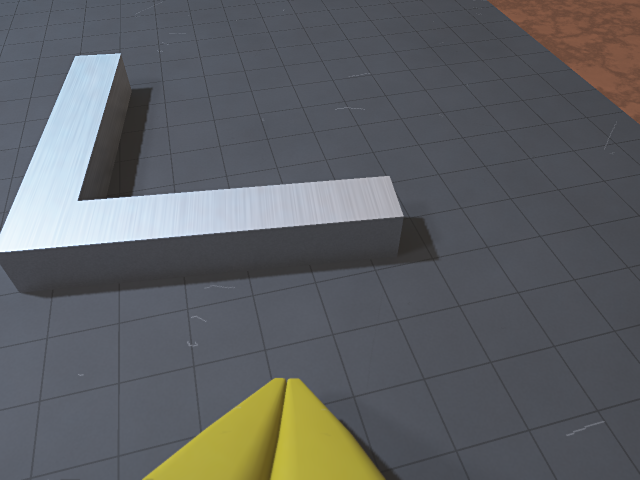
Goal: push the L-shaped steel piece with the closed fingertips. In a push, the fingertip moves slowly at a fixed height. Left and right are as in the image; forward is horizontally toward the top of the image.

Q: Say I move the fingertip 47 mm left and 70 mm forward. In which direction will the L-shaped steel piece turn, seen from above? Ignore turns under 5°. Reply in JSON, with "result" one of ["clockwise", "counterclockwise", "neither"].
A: {"result": "neither"}

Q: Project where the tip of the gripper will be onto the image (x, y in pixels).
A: (168, 220)
